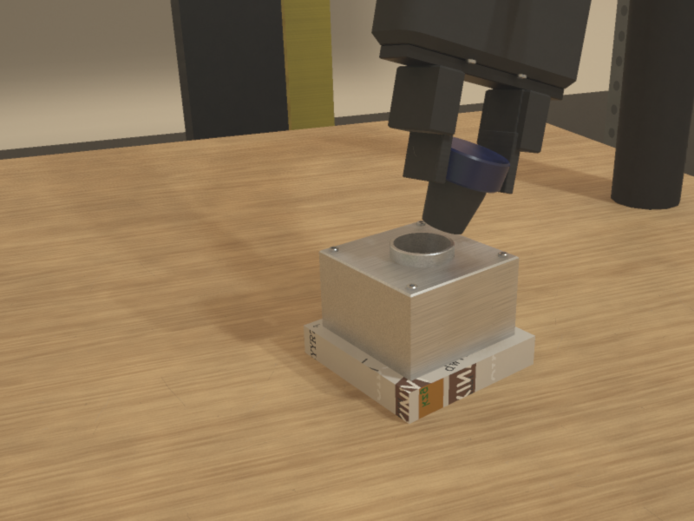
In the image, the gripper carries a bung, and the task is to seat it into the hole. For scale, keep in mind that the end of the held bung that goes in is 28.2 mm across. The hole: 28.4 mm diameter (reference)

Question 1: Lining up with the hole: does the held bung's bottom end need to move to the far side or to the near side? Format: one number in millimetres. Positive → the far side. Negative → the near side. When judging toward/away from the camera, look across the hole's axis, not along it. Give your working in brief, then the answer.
Leading end at (442, 225), hole at (421, 242)
Gap along the axis ≈ 7.7 mm
Pushed straight in, it lands at (442, 239)
Its miss has a component of 3.2 px to the far side
Scale that way ≈ 0.73 px/mm
Offset = 3.2 / 0.73 = 4.4 mm
Answer: -4.4
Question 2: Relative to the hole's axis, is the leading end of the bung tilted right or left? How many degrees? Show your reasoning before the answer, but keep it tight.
Leading end at (442, 225)
30 mm back along its center line: (464, 168)
If it were straight, that would be at (443, 166)
The difference has a component of 21.0 px right
At about 2.1 px/mm, that's 21.0 / 2.1 = 10.0 mm
Its rear end leans asin(10.0 / 30) = 19° that way, so its leading end points left
Answer: Left, 19°
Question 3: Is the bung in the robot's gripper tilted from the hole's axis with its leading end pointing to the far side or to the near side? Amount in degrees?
Near side, 4°
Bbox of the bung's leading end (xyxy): [421, 215, 462, 234]
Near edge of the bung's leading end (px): (443, 231)
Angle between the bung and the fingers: 16°
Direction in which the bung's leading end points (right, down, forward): [-0.31, 0.89, 0.34]
